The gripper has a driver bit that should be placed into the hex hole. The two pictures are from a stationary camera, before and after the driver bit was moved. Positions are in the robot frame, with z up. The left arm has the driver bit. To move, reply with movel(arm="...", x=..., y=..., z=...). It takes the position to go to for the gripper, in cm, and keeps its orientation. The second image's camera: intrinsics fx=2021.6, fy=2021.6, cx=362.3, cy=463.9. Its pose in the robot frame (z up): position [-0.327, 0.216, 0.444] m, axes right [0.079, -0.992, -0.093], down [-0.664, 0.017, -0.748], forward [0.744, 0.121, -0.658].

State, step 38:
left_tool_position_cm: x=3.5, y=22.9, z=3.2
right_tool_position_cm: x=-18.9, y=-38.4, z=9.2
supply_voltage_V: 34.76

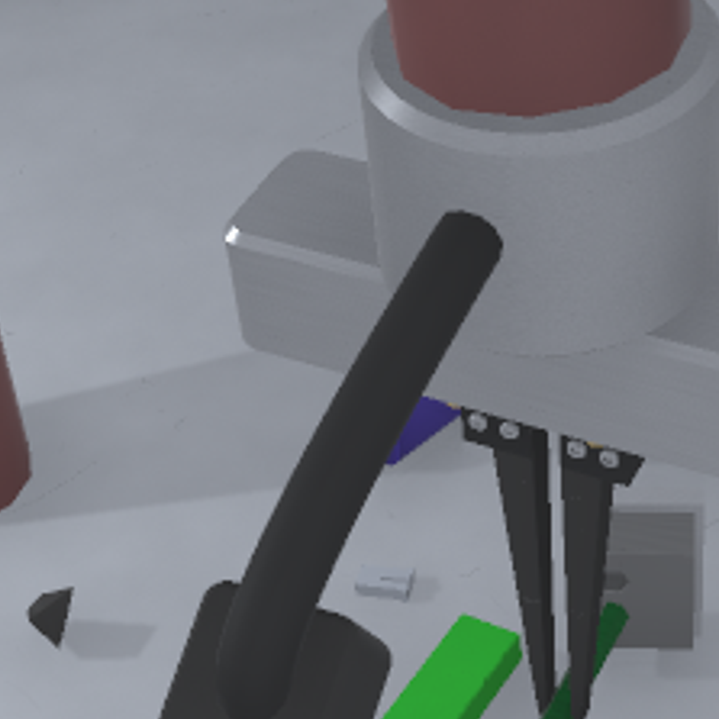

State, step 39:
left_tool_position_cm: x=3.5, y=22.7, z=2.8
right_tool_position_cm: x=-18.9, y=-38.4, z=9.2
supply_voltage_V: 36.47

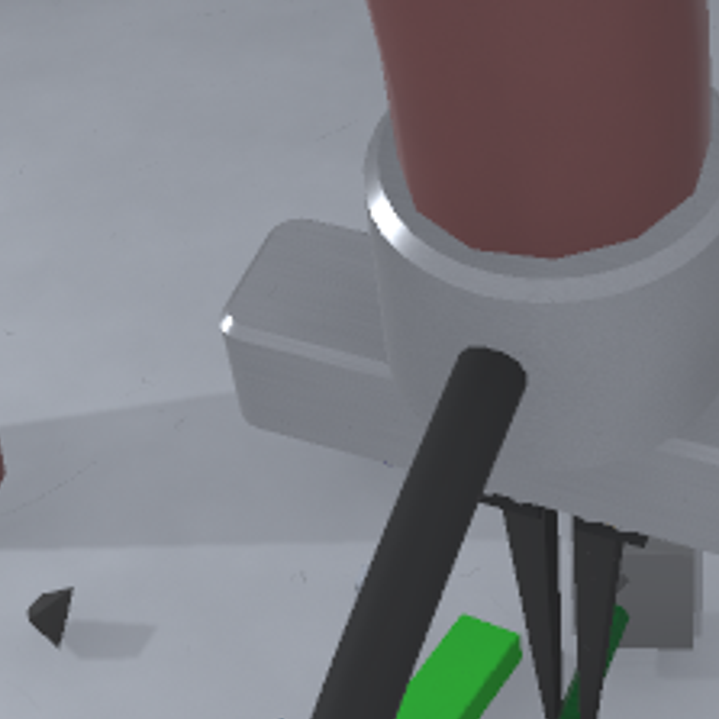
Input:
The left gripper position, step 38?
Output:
x=3.5, y=22.9, z=3.2

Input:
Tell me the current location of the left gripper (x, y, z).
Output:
x=3.5, y=22.7, z=2.8
